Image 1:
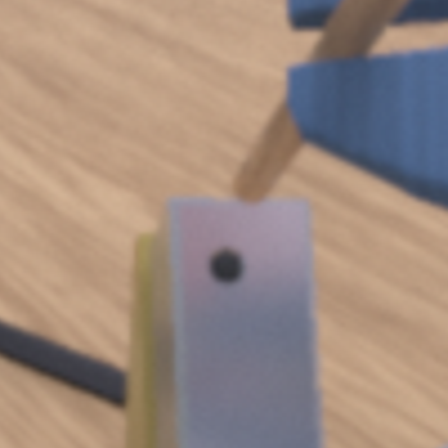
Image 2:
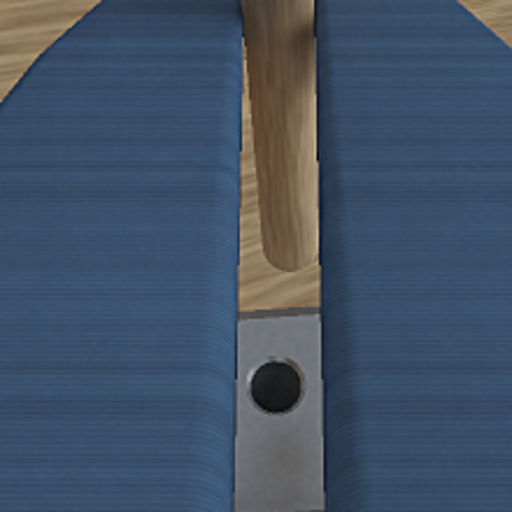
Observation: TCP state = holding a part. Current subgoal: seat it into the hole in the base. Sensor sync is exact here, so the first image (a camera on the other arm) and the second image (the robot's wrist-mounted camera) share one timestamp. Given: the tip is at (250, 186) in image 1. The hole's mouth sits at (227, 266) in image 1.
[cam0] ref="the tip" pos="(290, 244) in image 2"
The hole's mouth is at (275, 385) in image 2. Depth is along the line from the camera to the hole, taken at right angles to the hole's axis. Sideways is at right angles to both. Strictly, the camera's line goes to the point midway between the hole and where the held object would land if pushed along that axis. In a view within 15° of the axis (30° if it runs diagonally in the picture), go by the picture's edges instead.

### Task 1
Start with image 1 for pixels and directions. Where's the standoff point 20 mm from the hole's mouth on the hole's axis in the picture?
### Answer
(253, 224)
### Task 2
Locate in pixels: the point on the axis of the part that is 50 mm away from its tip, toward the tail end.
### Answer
(368, 9)
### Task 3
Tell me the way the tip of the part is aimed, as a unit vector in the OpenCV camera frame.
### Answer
[-0.12, 0.19, 0.97]
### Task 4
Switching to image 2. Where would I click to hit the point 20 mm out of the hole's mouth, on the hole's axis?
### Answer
(275, 316)
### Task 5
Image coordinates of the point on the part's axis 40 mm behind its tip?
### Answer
(279, 37)
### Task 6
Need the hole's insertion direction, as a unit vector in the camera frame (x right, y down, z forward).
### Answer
[0.00, 0.56, 0.83]
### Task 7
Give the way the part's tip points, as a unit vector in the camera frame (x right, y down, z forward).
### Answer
[0.02, 0.54, 0.84]
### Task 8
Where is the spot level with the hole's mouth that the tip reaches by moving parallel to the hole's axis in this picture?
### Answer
(288, 360)
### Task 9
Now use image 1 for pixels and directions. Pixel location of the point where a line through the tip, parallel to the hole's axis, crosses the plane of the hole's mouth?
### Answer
(211, 257)
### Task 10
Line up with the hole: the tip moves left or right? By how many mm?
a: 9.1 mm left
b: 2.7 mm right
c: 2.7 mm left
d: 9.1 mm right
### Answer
b
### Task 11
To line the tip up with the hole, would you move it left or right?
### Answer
right
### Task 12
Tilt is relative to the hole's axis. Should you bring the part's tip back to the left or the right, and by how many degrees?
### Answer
The right, 1.6°
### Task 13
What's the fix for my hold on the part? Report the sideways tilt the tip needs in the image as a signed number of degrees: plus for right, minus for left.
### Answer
1.6°
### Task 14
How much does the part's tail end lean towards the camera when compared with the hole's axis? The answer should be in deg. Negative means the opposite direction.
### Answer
0.7
